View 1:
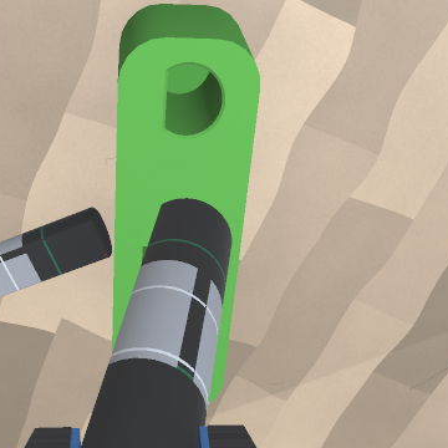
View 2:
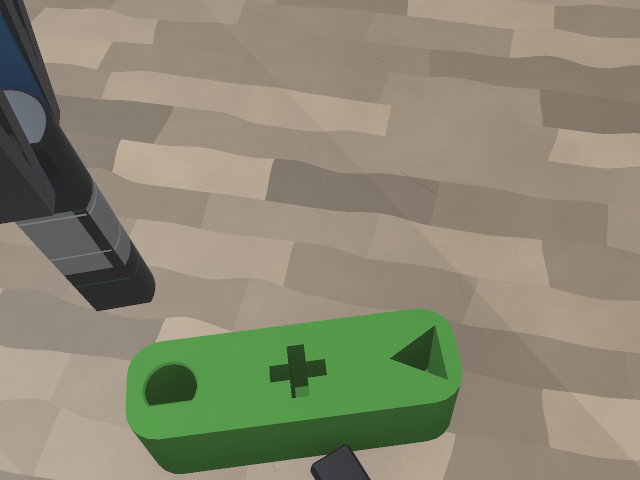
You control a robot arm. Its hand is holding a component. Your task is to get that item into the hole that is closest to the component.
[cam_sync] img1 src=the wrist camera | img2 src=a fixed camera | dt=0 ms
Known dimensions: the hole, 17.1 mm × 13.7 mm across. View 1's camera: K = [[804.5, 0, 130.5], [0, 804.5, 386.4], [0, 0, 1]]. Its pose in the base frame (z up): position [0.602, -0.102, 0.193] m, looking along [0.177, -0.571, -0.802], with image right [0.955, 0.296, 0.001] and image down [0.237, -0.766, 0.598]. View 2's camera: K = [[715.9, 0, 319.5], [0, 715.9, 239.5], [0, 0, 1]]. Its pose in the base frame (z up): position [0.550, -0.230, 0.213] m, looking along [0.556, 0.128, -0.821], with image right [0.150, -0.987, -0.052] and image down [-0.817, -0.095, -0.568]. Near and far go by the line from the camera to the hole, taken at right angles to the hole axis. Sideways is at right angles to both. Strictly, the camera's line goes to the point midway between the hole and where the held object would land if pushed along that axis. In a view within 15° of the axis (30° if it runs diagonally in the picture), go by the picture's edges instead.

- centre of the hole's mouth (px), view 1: (187, 101)
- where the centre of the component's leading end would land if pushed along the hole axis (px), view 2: (181, 396)
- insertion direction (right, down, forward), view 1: [0.00, -0.60, 0.80]
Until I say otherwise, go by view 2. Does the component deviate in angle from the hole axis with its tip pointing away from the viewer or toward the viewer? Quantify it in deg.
away, 8.7°
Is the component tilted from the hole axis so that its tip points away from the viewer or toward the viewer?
away
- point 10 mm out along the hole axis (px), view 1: (189, 115)
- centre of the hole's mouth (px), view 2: (170, 387)
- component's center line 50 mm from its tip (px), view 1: (144, 410)
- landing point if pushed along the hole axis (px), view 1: (171, 115)
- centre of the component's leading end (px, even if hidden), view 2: (123, 290)
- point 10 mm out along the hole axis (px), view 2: (163, 374)
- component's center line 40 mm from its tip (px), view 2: (67, 217)
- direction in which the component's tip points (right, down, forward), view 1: [0.17, -0.59, 0.79]
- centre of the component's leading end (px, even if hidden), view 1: (187, 238)
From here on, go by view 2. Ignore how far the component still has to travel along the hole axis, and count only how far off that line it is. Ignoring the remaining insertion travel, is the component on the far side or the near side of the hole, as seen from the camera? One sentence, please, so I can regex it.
It is on the near side.
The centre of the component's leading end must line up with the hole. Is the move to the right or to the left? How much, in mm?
left, 2 mm
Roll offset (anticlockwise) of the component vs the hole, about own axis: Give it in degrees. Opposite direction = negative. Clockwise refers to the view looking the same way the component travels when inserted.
2.8
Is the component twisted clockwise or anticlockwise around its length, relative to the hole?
anticlockwise
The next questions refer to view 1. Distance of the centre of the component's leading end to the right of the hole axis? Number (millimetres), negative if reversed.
-4
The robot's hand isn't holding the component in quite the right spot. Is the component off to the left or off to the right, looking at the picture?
It's off to the left.
